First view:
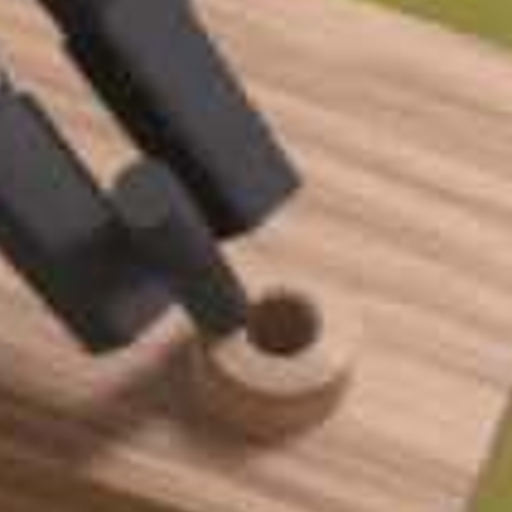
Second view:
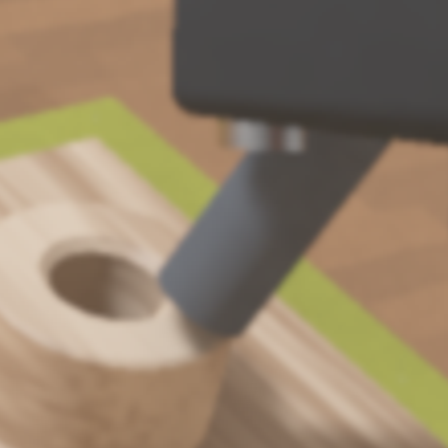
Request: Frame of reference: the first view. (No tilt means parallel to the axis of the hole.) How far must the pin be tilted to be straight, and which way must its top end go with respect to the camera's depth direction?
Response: 18 degrees, top end away from the camera
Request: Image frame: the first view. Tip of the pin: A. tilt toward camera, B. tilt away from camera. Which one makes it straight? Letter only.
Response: A
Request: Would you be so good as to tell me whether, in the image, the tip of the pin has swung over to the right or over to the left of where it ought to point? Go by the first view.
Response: It has swung 12° over to the right.
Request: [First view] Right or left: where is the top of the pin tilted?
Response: left
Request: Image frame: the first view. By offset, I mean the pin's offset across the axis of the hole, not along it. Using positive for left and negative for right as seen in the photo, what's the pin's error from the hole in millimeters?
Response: +8.2 mm
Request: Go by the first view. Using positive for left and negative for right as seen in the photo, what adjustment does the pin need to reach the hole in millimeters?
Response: -8.2 mm
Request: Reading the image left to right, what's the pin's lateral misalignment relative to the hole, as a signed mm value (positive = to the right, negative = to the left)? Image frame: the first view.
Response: -8.2 mm
